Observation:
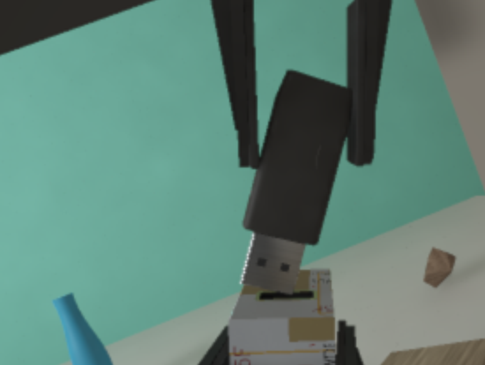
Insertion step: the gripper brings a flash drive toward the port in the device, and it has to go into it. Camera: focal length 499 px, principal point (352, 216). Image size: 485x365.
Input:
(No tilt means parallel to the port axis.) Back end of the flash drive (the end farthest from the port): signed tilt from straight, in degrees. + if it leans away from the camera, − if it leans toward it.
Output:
8°

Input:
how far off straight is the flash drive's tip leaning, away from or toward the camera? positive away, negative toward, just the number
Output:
-8°

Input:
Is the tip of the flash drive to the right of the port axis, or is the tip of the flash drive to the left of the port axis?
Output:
Left

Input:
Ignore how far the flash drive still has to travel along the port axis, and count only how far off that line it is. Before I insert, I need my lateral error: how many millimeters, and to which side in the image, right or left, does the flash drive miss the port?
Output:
4.5 mm, left

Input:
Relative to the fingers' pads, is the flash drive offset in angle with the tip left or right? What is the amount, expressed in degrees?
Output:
Left, 17°

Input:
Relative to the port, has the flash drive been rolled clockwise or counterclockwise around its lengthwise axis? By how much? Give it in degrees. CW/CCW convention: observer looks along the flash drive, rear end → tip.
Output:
Counterclockwise, 8°

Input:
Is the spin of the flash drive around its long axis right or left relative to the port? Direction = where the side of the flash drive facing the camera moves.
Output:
Right
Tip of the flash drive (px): (266, 287)
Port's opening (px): (286, 295)
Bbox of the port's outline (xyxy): [258, 291, 313, 299]
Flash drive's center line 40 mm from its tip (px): (310, 116)
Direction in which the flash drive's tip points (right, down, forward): [-0.25, 0.97, 0.02]
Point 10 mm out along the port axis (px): (285, 253)
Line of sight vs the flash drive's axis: 79°
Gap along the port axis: 2.0 mm
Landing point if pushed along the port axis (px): (266, 295)
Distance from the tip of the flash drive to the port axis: 4.6 mm
